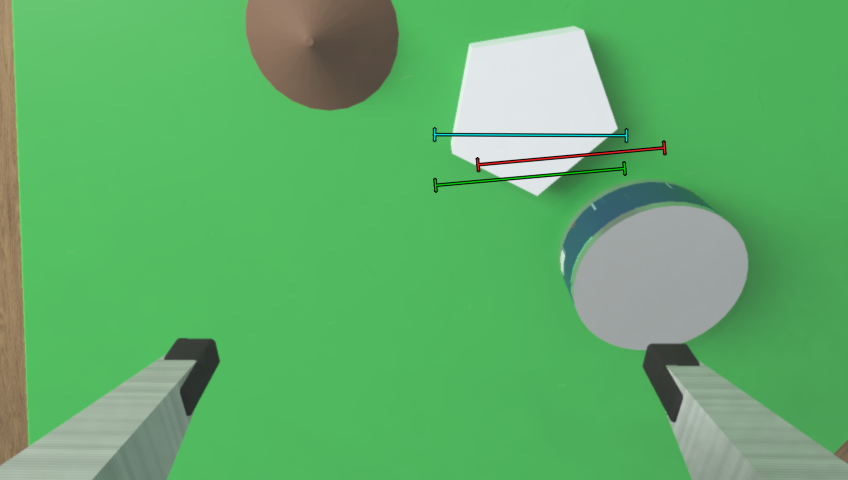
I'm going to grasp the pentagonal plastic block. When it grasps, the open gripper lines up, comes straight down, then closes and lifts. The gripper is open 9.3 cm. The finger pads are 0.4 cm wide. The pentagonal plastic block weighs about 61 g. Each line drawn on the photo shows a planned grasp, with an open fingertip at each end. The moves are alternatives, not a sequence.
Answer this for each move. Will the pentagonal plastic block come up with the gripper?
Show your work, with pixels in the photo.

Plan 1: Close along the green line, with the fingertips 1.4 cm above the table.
Open fingertips: (435, 185) and (624, 168)
Way in: clear.
The fingers overlap it by 0.3 cm from their tips.
They meet a corner or a slope.
That's too steep for friction to hold.
Answer: No.

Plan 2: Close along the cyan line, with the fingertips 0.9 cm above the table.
Open fingertips: (434, 134) and (626, 135)
Way in: clear.
The fingers overlap it by 0.8 cm from their tips.
Width at the pads: 6.5 cm
Once gripped, the pads press on it about 20° from head-on.
Weight: about 61 g
Center of mass: (529, 110), 1.2 cm horizontally from the middle of where it's gripped
The pads can hold that.
Answer: Yes.
